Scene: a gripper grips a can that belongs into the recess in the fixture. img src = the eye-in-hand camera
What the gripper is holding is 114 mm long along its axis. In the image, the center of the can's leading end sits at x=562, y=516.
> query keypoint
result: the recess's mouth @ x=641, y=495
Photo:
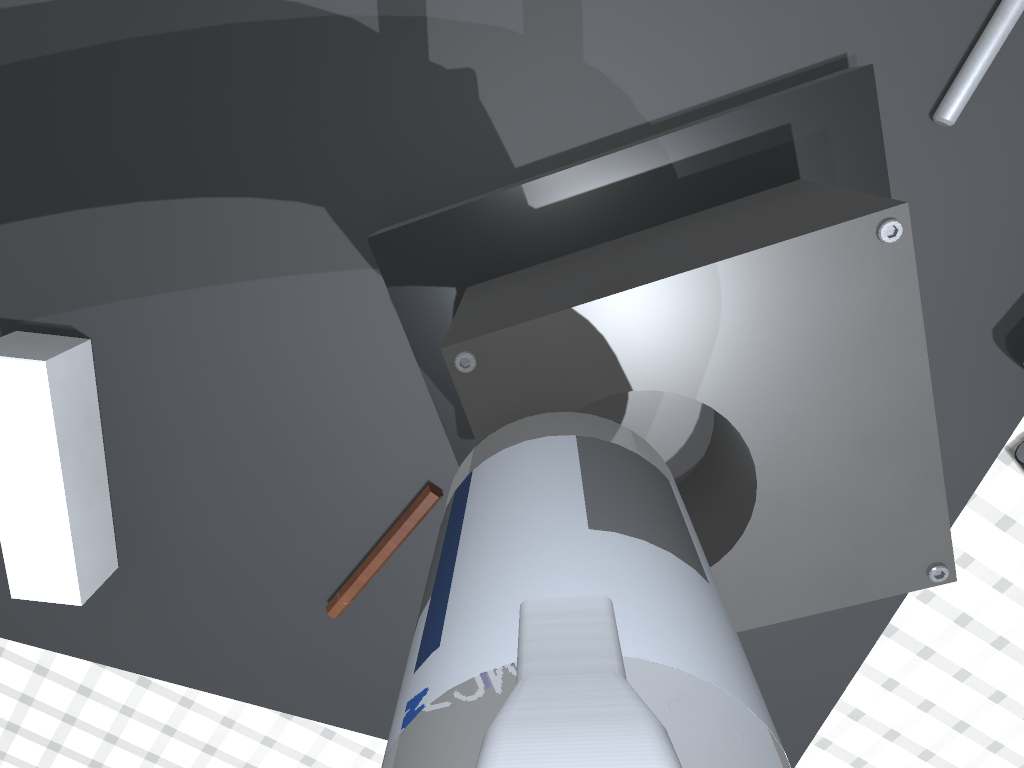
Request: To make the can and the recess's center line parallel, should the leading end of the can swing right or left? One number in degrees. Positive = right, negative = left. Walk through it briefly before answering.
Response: Leading end at x=562, y=516
30 mm back along its center line: x=567, y=581
If it were straight, that would be at x=566, y=583
The difference has a component of 0.9 px right
At about 4.14 px/mm, that's 0.9 / 4.14 = 0.2 mm
Its tail end leans asin(0.2 / 30) = 0° that way
=> 0
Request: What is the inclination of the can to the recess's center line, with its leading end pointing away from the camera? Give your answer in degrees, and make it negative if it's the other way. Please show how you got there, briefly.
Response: If it were straight, the can would be seen about 32° from end-on
It's seen about 31° from end-on
Its tail end leans 32 - 31 = 1° towards the camera, so its leading end points away from the camera
=> +1
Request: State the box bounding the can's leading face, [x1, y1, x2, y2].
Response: [454, 416, 671, 606]
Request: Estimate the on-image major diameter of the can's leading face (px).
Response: 217 px
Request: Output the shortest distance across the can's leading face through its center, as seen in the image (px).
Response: 189 px
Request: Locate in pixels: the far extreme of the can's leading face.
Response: x=579, y=605
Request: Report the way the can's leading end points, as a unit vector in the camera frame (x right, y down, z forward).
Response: [0.03, -0.34, 0.94]
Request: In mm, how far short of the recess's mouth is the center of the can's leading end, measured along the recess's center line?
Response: 10.0 mm
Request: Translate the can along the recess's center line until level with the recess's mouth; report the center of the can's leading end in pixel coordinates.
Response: x=561, y=498
